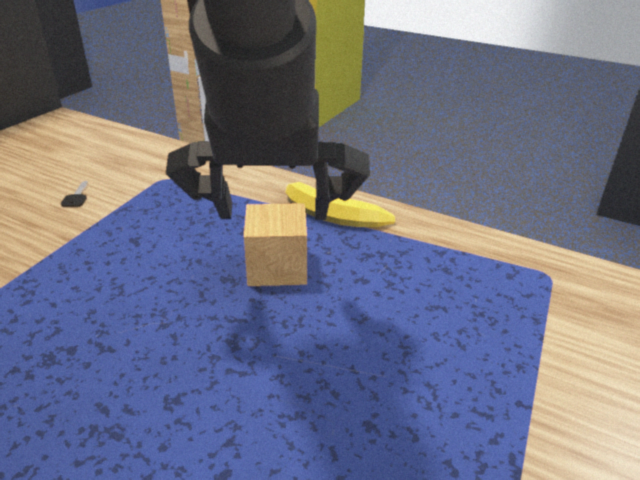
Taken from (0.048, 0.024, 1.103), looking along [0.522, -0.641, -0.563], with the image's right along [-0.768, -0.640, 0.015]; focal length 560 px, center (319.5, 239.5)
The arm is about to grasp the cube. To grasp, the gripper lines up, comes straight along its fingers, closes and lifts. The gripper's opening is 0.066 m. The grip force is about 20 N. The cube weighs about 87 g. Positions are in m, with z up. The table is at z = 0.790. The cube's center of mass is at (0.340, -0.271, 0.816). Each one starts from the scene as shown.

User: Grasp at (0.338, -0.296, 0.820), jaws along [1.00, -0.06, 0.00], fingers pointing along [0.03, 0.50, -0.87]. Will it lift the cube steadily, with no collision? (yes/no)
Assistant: no

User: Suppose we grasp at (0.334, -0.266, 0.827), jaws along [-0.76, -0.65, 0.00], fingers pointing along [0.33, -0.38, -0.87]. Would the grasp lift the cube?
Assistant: Yes

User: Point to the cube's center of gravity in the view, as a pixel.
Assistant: (276, 244)
